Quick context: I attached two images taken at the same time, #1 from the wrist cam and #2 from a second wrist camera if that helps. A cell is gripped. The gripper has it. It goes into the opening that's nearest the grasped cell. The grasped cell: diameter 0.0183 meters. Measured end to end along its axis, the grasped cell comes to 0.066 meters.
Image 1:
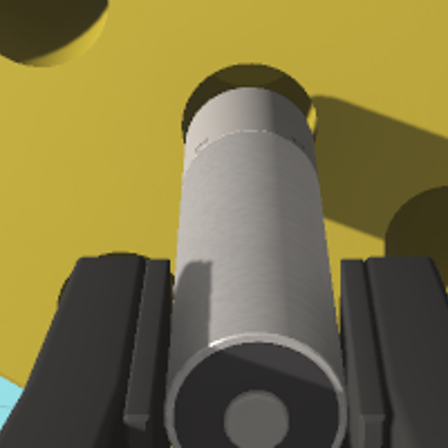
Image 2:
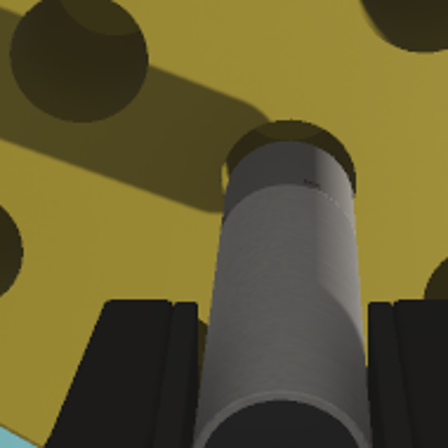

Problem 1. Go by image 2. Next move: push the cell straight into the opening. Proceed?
Yes. It's lined up and straight, so push it straight in.
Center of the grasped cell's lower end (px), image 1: (249, 146)
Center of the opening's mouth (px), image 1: (249, 127)
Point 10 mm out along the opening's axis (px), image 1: (249, 155)
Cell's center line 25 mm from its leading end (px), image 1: (251, 228)
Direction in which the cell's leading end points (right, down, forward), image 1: [-0.01, -0.25, 0.97]
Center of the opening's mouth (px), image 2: (288, 183)
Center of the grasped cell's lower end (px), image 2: (288, 199)
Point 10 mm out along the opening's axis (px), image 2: (288, 212)
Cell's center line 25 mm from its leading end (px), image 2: (286, 282)
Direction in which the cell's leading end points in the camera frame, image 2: [0.01, -0.25, 0.97]
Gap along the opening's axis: 6.3 mm
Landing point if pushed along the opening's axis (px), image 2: (288, 181)
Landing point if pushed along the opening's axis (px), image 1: (249, 128)
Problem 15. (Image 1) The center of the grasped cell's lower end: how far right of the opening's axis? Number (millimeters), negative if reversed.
0.0
